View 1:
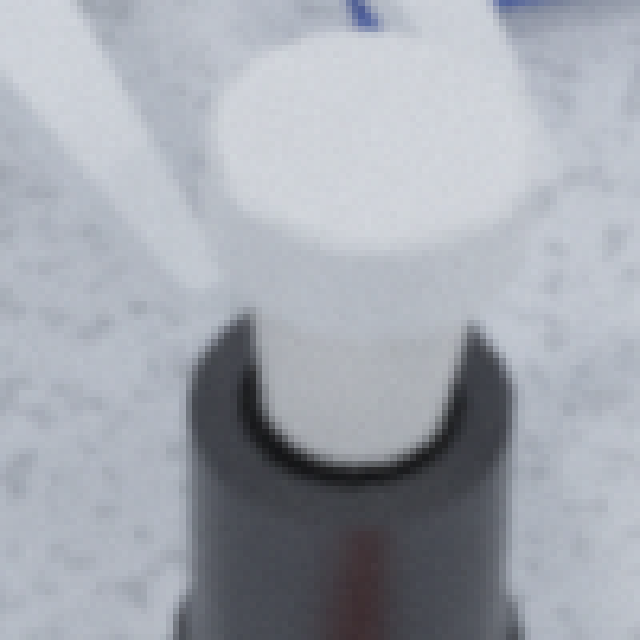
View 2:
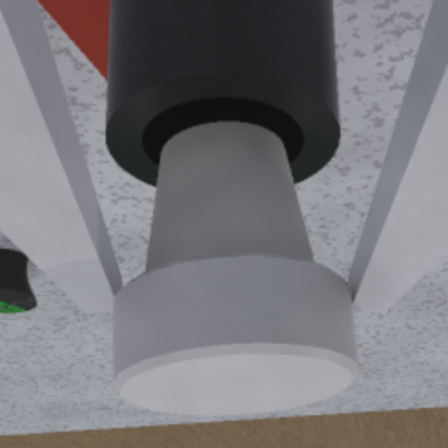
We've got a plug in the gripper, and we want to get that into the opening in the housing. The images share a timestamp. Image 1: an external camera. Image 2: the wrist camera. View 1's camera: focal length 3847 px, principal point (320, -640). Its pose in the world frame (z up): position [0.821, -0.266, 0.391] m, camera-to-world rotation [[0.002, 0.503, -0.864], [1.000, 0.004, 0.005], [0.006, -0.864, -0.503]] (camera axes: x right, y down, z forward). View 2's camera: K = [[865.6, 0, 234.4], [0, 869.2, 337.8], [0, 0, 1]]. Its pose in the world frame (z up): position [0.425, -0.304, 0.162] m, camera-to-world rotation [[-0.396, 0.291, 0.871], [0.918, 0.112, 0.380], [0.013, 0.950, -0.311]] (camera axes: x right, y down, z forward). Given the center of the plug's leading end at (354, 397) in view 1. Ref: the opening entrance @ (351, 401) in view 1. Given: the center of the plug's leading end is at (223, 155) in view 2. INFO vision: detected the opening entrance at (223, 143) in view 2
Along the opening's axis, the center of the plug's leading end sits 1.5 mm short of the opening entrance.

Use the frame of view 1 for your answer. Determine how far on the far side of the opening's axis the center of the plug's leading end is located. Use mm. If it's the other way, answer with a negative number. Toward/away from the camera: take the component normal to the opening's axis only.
-0.8

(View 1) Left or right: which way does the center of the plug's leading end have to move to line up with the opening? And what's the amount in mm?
left, 0.3 mm

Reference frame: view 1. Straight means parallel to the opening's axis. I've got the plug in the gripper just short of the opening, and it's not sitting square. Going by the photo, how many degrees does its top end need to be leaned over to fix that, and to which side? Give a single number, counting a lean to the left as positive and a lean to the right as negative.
2°

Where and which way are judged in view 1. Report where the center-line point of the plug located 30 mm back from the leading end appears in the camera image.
(369, 175)

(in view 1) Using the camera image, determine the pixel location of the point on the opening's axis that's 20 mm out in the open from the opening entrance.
(352, 258)

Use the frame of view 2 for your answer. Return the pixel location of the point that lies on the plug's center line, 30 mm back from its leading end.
(234, 348)

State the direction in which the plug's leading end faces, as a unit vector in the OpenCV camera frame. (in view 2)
[-0.06, -0.95, 0.31]

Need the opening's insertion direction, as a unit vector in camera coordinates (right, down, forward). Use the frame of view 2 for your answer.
[-0.01, -0.95, 0.31]

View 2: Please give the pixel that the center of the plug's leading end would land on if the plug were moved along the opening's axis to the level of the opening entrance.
(222, 146)

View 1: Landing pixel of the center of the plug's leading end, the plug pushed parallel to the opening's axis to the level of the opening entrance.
(354, 407)
